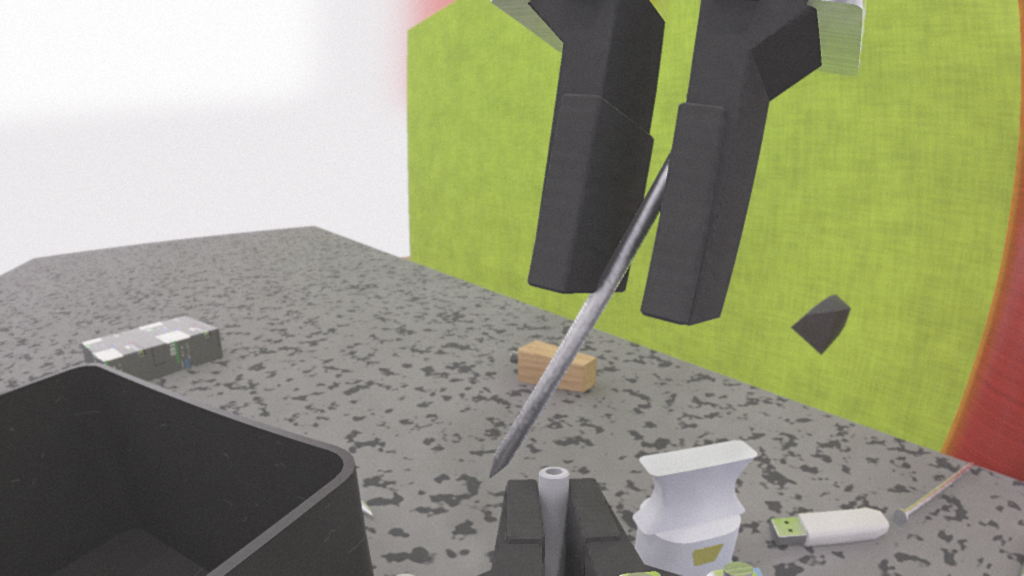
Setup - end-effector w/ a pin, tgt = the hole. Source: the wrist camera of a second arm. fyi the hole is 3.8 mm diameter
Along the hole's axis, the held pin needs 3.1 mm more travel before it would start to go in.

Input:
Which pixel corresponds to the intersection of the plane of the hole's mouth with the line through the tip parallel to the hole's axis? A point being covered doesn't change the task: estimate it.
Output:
[490, 491]

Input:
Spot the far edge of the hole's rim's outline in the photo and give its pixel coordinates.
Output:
[553, 468]

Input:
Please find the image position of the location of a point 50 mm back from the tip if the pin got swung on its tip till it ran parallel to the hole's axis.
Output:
[489, 217]

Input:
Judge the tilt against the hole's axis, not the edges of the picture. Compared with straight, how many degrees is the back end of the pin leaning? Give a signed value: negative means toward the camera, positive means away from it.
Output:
-14.3°

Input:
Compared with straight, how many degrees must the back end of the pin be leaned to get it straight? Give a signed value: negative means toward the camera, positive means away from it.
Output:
+14.3°

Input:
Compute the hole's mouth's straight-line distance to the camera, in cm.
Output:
12.0 cm

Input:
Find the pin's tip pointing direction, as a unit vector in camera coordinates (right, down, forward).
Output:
[-0.46, 0.85, 0.27]

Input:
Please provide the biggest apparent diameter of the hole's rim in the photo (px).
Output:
18 px

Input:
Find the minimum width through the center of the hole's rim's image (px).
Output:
6 px

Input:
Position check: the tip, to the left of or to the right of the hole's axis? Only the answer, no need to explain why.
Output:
left

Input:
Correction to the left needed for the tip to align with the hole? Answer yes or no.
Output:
no

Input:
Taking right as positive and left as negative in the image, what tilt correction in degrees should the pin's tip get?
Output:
27.2°

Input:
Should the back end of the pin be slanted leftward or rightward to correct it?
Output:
It should be slanted leftward.

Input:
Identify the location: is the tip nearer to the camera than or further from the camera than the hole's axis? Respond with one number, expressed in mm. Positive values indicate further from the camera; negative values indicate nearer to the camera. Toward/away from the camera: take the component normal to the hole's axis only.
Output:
-11.0

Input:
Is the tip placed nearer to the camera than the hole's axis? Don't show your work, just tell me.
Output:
yes

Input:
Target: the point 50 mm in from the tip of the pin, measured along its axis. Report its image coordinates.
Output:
[624, 254]

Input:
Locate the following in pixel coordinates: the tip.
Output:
[489, 477]

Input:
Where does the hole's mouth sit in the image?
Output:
[554, 471]
